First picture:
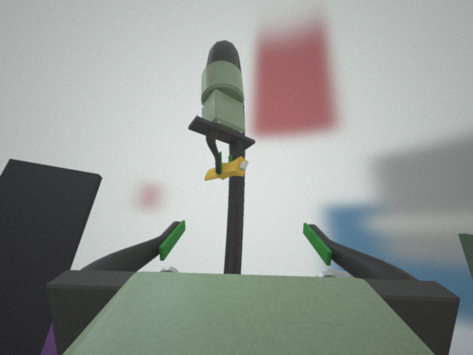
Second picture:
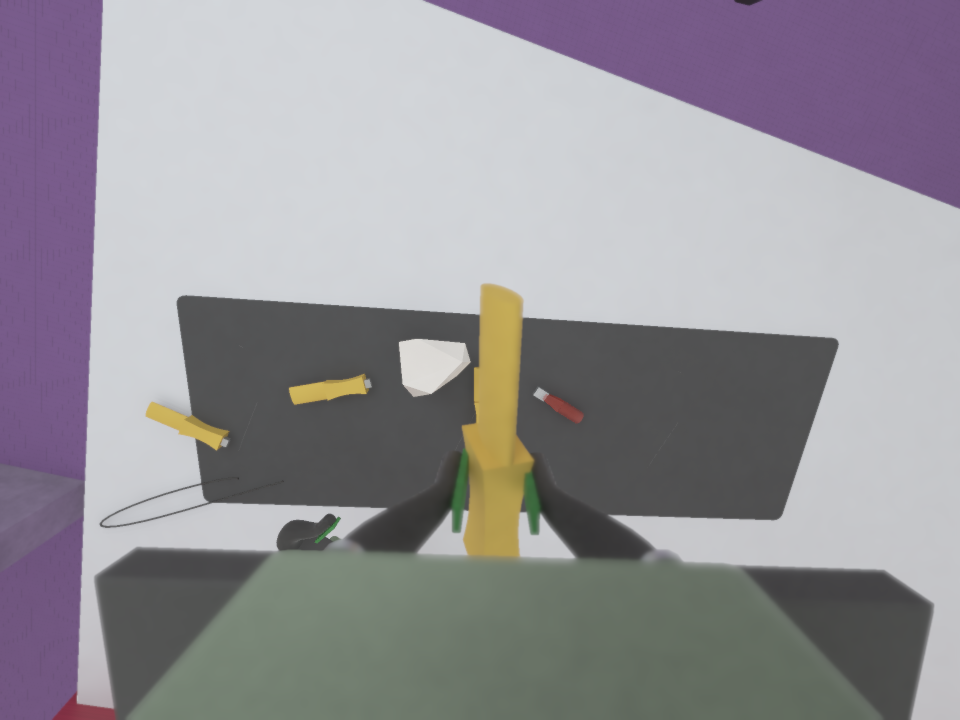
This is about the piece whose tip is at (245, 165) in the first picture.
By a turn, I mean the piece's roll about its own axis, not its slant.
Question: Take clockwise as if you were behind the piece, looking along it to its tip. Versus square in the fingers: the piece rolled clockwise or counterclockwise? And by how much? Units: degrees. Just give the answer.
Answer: counterclockwise, 19 degrees
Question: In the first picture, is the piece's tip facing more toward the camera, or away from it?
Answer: toward
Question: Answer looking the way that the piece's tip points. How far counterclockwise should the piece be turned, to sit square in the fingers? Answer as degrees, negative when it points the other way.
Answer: -19
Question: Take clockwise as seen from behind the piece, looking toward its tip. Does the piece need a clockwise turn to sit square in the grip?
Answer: yes
